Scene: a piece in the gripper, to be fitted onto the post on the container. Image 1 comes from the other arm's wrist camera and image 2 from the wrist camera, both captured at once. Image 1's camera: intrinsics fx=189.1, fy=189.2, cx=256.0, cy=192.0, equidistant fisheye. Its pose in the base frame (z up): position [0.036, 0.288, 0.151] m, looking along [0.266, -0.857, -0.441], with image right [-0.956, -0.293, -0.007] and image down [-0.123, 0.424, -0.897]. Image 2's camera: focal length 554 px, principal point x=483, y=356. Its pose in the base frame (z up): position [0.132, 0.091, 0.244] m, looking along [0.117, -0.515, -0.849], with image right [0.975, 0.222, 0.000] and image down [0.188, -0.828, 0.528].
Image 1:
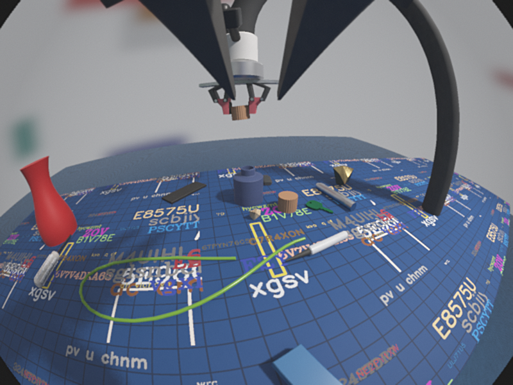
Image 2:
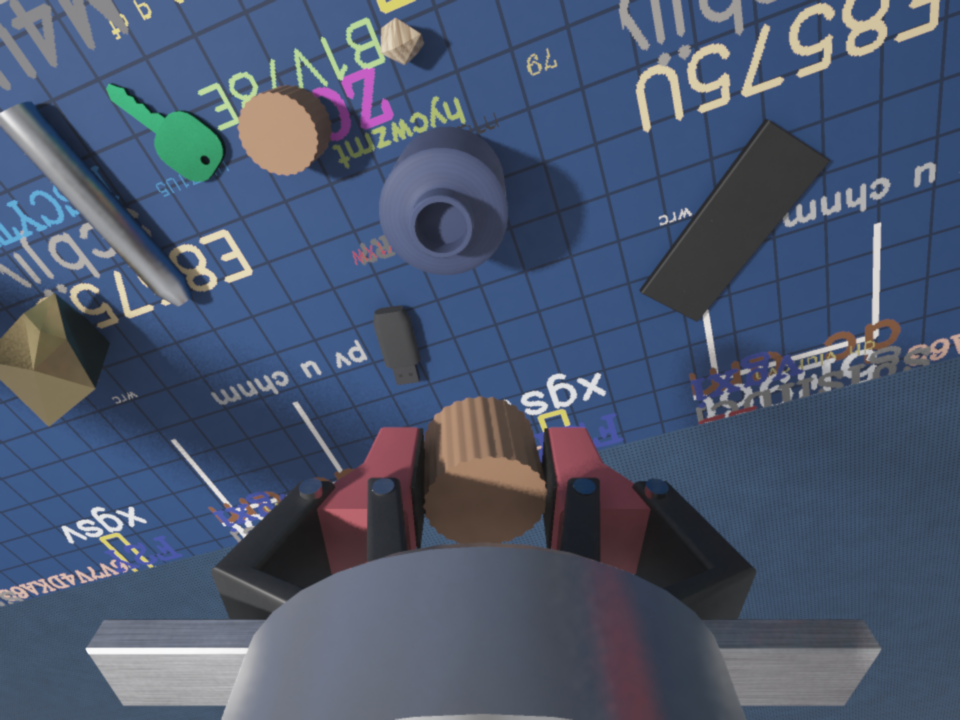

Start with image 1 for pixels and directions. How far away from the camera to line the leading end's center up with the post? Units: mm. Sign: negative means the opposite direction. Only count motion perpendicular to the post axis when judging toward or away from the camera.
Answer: -36
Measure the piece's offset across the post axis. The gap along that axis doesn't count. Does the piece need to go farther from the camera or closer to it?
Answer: Closer to the camera, by 36 mm.
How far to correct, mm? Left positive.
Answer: -9 mm
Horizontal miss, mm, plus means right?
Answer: -9 mm
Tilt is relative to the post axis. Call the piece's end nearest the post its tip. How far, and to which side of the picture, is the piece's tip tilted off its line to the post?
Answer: 5° to the right
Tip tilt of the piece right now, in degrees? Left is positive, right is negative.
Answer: -5°
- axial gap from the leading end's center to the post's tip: 72 mm
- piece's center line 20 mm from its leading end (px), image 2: x=485, y=495
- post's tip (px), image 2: x=441, y=228
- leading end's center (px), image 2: x=478, y=440
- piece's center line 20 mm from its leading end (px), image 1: x=239, y=107
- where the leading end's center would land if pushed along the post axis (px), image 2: x=480, y=316
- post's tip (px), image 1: x=247, y=167
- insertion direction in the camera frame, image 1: [0.01, 0.90, 0.44]
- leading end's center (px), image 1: x=241, y=119
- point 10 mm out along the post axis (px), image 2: x=439, y=238
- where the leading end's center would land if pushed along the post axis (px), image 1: x=242, y=161
